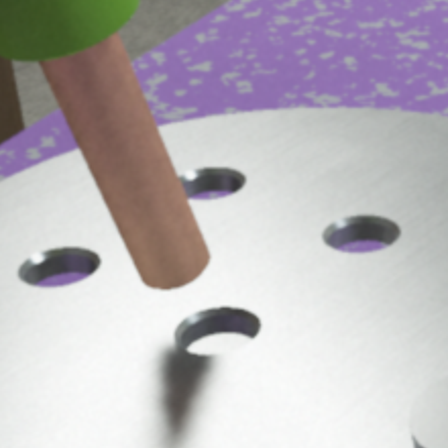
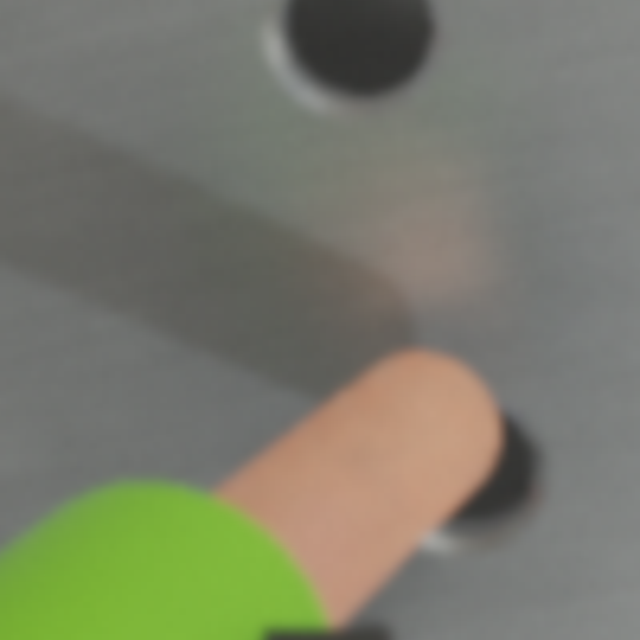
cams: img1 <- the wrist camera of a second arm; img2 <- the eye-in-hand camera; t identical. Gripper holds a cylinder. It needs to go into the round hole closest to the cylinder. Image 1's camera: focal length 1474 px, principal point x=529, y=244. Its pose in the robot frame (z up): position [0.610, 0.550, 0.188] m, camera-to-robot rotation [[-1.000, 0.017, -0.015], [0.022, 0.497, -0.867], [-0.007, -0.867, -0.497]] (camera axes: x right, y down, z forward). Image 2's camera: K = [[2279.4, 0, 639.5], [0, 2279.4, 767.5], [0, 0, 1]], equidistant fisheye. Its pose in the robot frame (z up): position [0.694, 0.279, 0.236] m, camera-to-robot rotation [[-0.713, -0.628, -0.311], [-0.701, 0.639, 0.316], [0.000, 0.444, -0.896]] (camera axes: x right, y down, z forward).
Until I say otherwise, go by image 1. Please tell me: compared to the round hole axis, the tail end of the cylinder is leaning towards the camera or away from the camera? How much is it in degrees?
Towards, 6.5°

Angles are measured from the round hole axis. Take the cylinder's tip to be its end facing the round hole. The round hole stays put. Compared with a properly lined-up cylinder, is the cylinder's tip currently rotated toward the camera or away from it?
The tip is rotated 6.5° away from the camera.

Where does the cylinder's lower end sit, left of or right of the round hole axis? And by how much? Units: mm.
Left, 5 mm

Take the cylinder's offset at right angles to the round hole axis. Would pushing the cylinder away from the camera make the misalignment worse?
Yes

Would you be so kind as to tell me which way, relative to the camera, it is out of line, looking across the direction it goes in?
Away from the camera

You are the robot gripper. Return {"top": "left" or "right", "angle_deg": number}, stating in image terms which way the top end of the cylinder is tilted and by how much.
{"top": "left", "angle_deg": 12.3}

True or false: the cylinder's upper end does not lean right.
true
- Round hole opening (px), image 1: x=217, y=329
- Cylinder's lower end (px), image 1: x=177, y=270
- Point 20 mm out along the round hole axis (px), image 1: x=204, y=228
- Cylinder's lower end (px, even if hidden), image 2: x=428, y=423
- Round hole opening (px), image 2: x=461, y=473
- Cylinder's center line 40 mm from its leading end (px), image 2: x=234, y=596
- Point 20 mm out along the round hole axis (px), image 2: x=442, y=556
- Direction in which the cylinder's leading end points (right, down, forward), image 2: [0.24, -0.42, 0.88]
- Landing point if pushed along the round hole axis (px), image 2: x=438, y=390
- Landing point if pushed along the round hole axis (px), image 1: x=184, y=316
